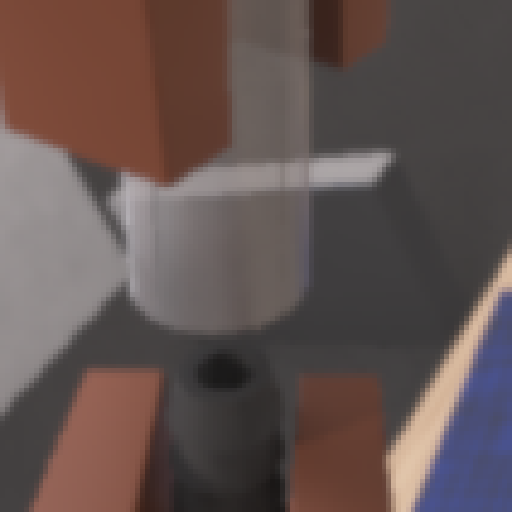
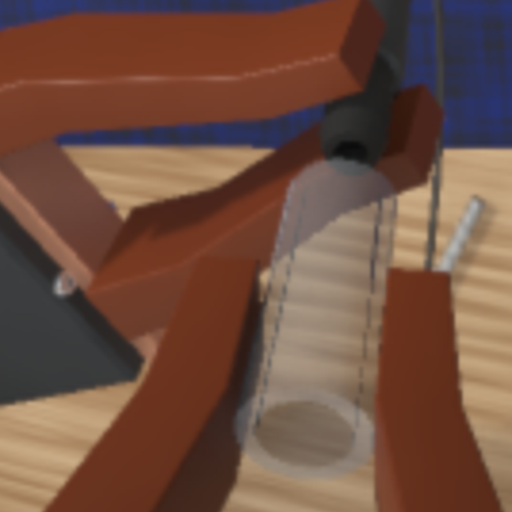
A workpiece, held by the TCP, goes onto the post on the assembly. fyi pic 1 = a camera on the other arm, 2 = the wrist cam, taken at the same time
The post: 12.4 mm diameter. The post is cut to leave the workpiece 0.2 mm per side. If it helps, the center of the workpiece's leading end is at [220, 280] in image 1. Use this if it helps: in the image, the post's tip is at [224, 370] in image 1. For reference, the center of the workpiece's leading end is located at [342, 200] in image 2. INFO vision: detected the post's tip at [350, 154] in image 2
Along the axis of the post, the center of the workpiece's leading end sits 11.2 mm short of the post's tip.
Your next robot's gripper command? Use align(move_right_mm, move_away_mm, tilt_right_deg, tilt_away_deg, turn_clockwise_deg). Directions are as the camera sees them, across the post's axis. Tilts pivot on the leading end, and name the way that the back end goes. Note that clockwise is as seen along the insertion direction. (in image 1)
align(0.1, 0.0, 0, 0, 0)
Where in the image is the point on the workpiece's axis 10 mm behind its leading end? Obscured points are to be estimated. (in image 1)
[217, 194]
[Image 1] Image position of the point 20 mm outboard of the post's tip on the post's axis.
[220, 204]
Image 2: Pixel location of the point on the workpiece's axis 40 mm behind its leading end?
[305, 427]
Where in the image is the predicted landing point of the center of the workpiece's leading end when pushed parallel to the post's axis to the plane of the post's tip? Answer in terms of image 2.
[350, 154]
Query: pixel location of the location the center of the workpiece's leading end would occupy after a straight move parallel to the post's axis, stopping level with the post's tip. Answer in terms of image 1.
[223, 371]
